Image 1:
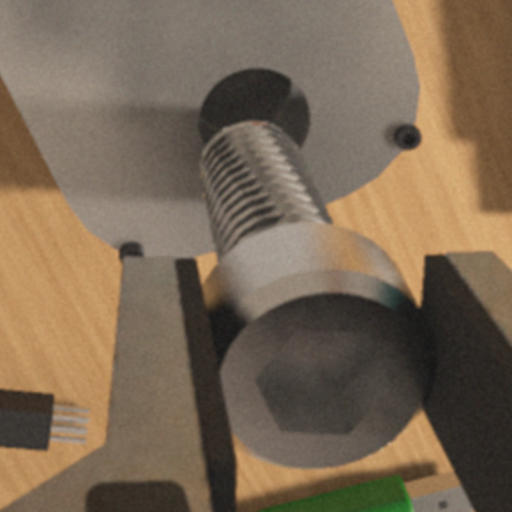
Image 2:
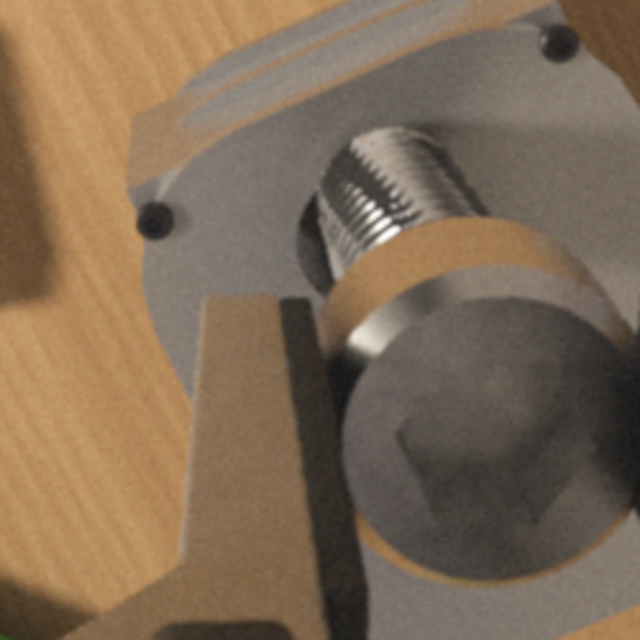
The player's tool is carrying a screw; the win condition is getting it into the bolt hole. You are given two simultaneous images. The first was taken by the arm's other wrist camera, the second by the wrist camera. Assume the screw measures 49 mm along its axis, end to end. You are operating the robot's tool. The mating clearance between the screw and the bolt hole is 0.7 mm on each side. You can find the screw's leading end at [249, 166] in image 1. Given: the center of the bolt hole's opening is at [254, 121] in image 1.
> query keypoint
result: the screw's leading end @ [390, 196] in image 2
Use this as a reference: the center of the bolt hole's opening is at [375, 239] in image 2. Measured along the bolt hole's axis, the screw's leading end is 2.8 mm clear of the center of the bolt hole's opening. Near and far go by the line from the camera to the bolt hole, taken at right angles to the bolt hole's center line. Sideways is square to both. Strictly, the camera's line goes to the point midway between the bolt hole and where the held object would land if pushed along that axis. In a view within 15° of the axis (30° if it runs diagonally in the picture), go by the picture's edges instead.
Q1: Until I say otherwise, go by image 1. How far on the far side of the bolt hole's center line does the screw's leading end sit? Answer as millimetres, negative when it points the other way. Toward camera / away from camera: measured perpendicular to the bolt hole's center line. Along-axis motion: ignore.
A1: 5.3

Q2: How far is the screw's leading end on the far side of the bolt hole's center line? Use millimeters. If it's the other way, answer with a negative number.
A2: 5.3

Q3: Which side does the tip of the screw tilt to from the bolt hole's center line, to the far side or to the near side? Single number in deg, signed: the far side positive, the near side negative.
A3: -2.1

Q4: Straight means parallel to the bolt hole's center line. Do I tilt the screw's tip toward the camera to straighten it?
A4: No.
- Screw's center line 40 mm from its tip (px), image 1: [305, 331]
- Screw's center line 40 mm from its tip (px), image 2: [470, 382]
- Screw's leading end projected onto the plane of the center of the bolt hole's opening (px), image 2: [386, 186]
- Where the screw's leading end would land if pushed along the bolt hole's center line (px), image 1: [246, 158]

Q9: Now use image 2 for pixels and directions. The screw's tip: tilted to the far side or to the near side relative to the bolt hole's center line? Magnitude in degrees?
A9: Far side, 2.1 degrees

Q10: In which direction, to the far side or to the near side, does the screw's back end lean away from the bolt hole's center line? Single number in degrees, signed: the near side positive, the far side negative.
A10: 2.1

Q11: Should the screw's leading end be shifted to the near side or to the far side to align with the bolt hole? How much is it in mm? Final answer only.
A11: Far side, 5.4 mm
